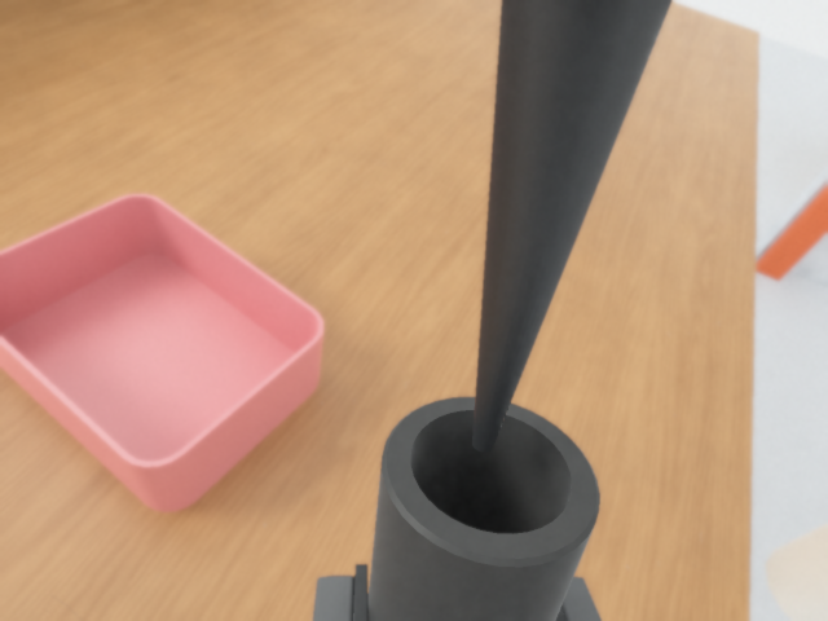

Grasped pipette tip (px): [482, 444]
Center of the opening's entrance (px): [490, 464]
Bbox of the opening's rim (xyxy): [410, 410, 571, 533]
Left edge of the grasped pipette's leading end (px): [472, 441]
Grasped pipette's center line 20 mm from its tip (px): [529, 238]
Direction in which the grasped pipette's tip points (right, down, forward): [-0.10, 0.86, 0.50]
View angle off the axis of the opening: 45°
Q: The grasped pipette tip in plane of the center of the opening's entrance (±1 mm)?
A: Yes
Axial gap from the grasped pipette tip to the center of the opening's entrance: 0 mm
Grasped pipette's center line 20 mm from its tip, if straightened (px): [529, 239]
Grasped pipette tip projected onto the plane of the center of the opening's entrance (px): [481, 447]
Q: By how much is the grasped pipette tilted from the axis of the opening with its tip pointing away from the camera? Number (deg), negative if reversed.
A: 0
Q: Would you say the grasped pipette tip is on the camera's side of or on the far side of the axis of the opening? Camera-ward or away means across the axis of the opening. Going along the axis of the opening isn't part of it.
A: Far side
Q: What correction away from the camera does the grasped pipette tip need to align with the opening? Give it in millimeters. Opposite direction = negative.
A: -2
